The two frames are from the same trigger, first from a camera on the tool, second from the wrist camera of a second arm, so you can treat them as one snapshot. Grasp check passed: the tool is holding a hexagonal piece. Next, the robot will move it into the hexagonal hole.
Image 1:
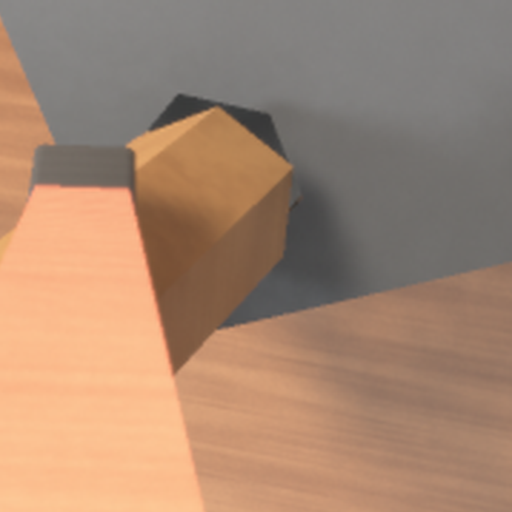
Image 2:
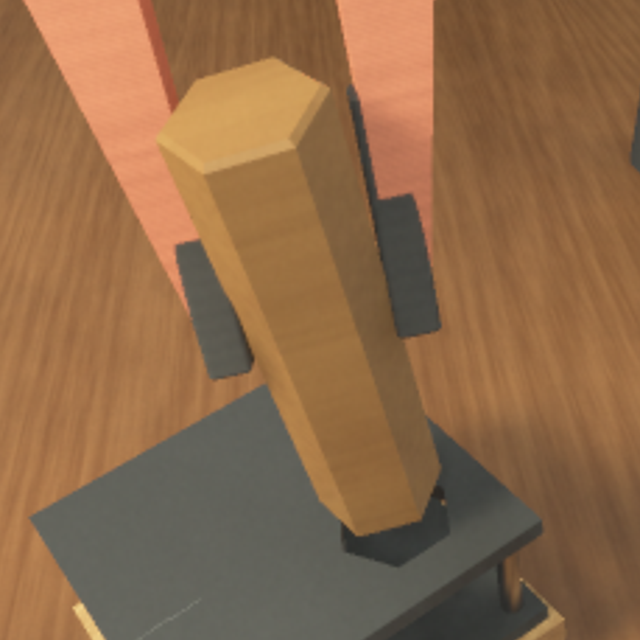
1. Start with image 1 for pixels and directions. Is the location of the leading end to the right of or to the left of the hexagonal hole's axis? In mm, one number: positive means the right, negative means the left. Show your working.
Leading end at x=212, y=194, hexagonal hole at x=212, y=176
Gap along the axis ≈ 7.5 mm
Pushed straight in, it lands at x=227, y=172
Its miss has a component of 14.7 px to the right
Scale that way ≈ 7.28 px/mm
Offset = 14.7 / 7.28 = 2.0 mm
Answer: 2.0

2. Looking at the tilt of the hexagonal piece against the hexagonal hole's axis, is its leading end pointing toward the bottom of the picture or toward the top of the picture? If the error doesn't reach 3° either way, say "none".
Down

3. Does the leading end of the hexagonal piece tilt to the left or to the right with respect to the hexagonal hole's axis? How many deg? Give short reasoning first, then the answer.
Leading end at x=212, y=194
20 mm back along its center line: x=156, y=244
If it were straight, that would be at x=166, y=258
The difference has a component of 11.4 px to the left
At about 8.01 px/mm, that's 11.4 / 8.01 = 1.4 mm
Its back end leans asin(1.4 / 20) = 4° that way, so its leading end points to the right
Answer: 4° right

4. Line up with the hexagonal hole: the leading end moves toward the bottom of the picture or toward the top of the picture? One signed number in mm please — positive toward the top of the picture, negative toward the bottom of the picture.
-1.0

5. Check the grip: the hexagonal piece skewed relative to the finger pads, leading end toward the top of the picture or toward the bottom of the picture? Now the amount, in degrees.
4° down
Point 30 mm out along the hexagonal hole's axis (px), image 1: x=144, y=271
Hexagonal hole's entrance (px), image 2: x=393, y=518
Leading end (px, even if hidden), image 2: x=381, y=488
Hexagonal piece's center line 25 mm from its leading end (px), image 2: x=351, y=406
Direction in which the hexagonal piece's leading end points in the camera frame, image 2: [0.20, 0.57, 0.79]
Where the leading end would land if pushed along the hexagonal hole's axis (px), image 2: x=387, y=512

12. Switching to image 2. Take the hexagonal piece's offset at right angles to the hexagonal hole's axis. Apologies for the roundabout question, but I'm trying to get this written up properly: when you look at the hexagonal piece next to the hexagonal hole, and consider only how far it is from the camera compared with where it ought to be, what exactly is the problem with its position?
It's too far from the camera

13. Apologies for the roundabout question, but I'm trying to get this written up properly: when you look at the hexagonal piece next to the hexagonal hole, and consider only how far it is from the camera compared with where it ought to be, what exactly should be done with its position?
Move it closer to the camera
